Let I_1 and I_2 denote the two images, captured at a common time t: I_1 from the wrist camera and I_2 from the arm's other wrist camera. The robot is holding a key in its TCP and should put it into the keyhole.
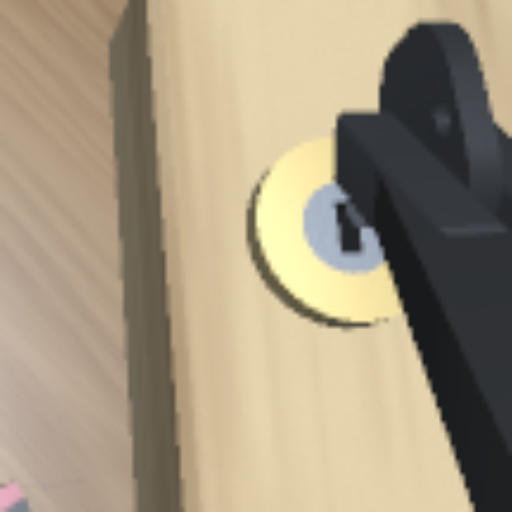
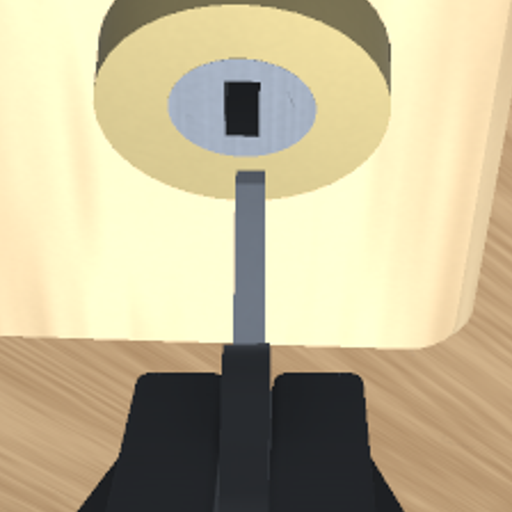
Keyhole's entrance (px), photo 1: (348, 227)
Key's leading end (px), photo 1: (355, 208)
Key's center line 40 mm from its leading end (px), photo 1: (463, 111)
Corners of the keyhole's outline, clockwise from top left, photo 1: (334, 201), (355, 201), (362, 253), (341, 253)
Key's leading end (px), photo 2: (251, 177)
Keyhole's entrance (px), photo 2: (242, 108)
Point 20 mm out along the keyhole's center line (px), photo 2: (232, 305)
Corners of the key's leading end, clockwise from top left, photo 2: (236, 170), (265, 170), (265, 184), (237, 184)
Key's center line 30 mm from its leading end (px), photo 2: (248, 506)
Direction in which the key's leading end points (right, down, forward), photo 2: [-0.01, -0.84, 0.55]
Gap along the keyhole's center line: 6.4 mm
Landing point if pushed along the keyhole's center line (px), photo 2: (253, 117)
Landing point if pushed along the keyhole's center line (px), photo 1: (340, 219)
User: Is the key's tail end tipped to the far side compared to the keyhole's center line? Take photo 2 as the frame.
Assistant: Yes
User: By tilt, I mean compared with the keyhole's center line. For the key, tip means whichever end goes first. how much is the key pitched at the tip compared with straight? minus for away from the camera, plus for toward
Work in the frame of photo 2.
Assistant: +2°
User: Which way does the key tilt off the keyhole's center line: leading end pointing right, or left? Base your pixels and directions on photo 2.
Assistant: Left
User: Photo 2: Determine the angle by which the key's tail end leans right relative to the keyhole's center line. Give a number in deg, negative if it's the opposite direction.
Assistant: +2
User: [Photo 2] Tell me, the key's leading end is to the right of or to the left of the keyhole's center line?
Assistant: Right
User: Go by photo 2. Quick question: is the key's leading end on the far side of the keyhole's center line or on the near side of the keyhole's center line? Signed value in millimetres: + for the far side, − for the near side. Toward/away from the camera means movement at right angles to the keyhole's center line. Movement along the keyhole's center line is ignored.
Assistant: +1.0
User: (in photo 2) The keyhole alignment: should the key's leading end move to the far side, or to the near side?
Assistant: Near side
